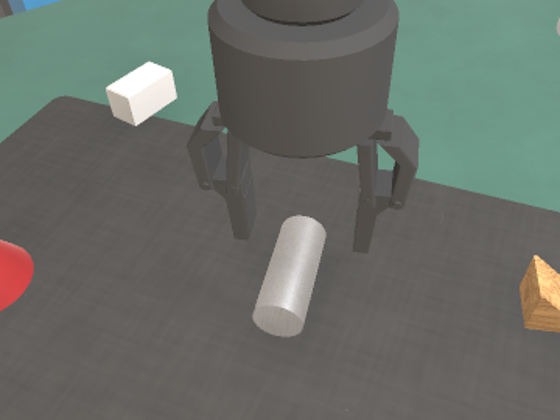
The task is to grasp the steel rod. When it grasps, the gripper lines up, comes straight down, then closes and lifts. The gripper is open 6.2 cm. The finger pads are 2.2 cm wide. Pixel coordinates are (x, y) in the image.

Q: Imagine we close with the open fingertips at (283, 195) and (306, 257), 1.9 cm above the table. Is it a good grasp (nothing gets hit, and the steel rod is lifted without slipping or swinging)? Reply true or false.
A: false
